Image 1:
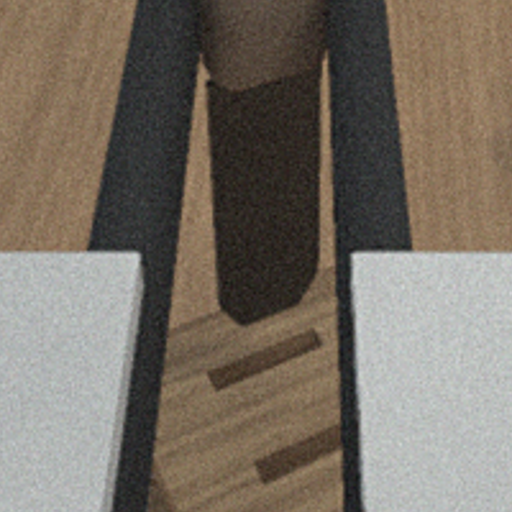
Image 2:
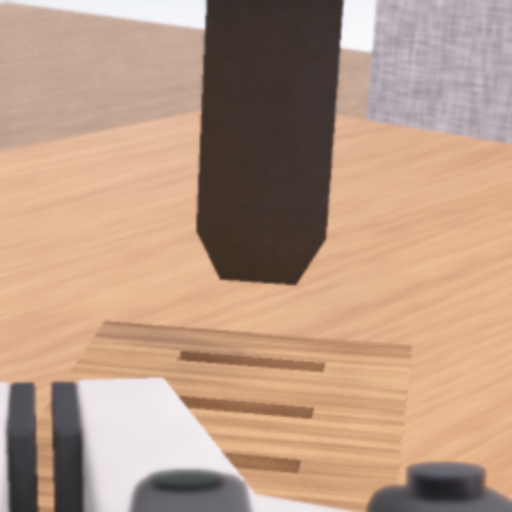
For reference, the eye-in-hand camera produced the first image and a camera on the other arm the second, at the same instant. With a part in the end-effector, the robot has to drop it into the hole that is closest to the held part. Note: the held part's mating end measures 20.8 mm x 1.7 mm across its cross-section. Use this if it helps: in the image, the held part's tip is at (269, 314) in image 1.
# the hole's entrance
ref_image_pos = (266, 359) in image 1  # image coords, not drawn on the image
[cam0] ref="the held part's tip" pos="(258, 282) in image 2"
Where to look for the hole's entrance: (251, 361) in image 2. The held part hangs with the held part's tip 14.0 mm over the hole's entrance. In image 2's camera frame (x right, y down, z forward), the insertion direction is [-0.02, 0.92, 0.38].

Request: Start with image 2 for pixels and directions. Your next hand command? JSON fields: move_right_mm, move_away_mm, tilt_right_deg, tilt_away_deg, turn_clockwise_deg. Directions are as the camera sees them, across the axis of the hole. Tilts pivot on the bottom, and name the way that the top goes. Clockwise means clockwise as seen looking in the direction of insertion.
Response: {"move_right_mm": -0.4, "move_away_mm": 1.0, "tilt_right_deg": 0, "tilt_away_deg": 0, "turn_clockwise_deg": 0}
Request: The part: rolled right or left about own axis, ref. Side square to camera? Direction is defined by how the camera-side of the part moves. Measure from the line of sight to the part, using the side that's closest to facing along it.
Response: left
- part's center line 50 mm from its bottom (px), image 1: (265, 118)
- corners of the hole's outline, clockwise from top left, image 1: (206, 372), (313, 327), (325, 345), (216, 392)
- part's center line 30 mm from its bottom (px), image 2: (269, 96)
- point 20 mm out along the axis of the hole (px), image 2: (257, 244)
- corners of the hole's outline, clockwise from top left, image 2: (181, 350), (325, 362), (323, 372), (176, 360)
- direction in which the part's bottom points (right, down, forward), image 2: [-0.02, 0.92, 0.38]
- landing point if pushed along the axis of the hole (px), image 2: (253, 363)
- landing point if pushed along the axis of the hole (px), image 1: (270, 361)
